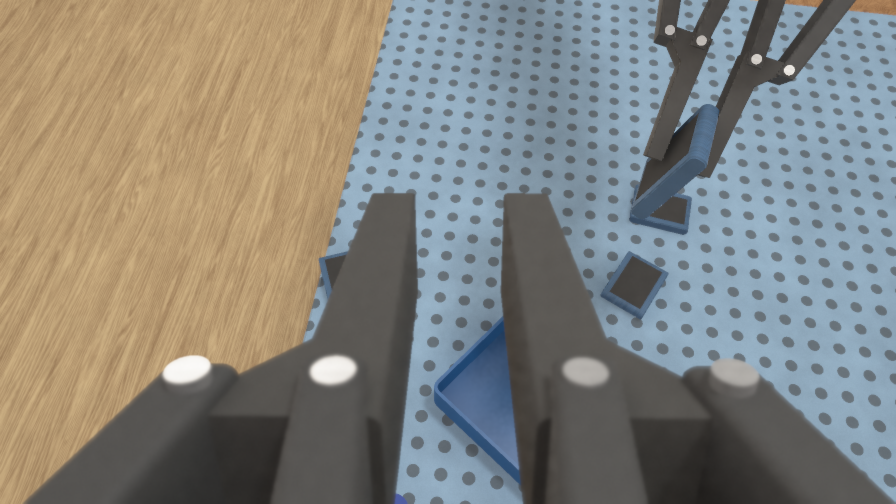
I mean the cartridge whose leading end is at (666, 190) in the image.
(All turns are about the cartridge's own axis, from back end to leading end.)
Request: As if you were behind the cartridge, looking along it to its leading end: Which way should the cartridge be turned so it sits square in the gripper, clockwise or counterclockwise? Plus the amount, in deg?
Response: Clockwise, 14.6°

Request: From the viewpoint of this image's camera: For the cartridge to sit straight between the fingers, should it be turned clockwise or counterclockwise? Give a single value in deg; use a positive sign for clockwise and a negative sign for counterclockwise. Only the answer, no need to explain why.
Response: -14.6

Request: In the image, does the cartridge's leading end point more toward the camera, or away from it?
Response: Toward

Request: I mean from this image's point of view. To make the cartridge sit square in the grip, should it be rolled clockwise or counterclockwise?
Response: Counterclockwise

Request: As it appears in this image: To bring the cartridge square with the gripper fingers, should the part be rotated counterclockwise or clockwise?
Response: Counterclockwise
